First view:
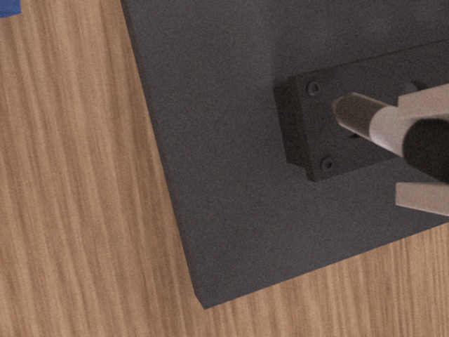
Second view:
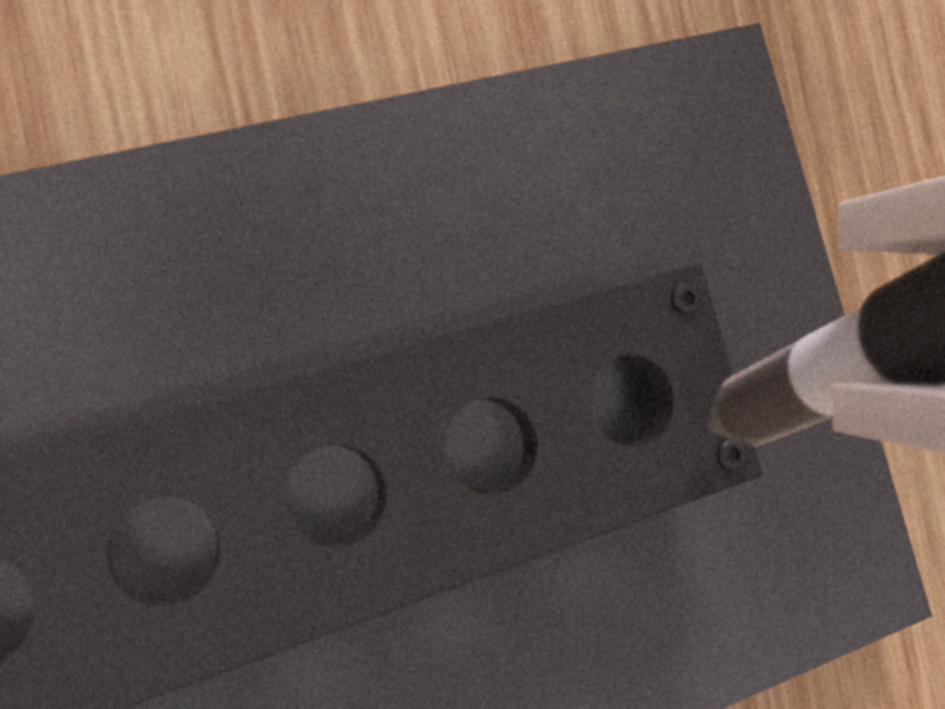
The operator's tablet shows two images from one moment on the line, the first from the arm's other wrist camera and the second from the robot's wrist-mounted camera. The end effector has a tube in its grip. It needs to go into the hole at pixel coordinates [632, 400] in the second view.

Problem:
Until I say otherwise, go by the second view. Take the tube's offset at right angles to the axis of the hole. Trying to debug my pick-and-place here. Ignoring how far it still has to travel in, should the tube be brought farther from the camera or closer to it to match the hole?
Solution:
Closer

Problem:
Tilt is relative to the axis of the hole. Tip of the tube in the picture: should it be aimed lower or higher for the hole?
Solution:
higher

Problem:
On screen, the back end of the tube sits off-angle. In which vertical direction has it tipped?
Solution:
Up

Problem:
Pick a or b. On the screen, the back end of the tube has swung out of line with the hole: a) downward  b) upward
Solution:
b

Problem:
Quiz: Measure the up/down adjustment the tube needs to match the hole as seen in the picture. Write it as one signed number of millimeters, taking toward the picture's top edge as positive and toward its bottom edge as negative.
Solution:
+5.1 mm
